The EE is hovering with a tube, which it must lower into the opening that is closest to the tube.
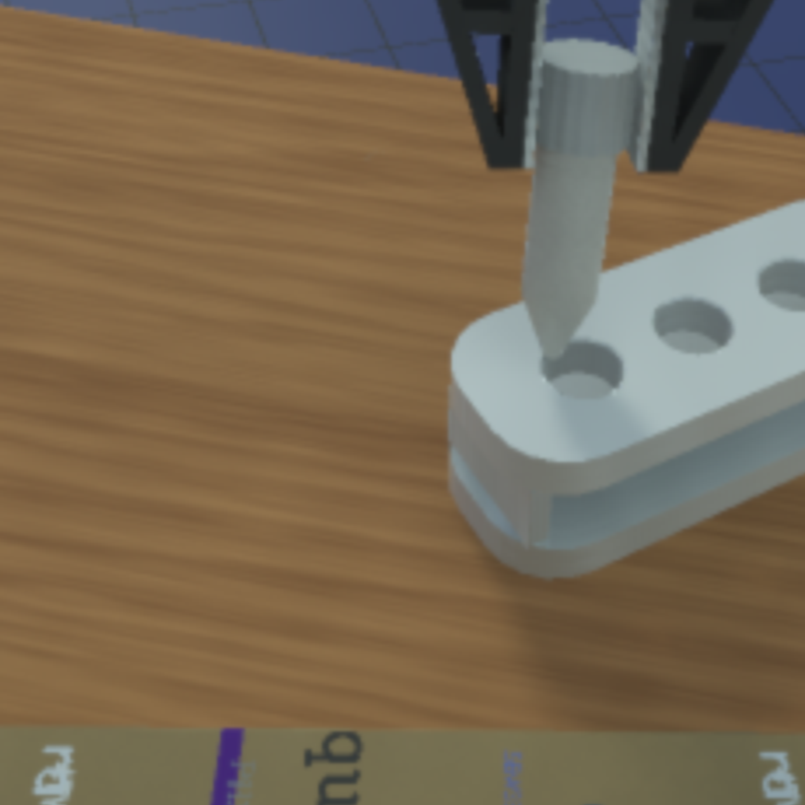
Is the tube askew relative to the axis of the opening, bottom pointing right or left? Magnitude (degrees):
2° left
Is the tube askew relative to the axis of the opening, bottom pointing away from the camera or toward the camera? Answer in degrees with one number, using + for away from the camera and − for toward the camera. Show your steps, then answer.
If it were straight, the tube would be seen about 46° from end-on
It's seen about 60° from end-on
Its tail end leans 60 - 46 = 14° away from the camera, so its bottom points toward the camera
Answer: -14
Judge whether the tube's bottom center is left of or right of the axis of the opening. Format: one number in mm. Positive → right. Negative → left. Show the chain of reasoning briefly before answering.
Bottom at [551, 353], opening at [583, 368]
Gap along the axis ≈ 1.3 mm
Pushed straight in, it lands at [550, 361]
Its miss has a component of 33.4 px left
Scale that way ≈ 8.07 px/mm
Offset = 33.4 / 8.07 = 4.1 mm
Answer: -4.1
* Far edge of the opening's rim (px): [586, 339]
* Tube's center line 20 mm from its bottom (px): [569, 204]
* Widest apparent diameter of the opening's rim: 82 px
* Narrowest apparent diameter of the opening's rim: 58 px
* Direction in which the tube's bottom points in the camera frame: [-0.11, 0.84, 0.53]
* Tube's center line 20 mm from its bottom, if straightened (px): [562, 227]
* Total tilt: 15°
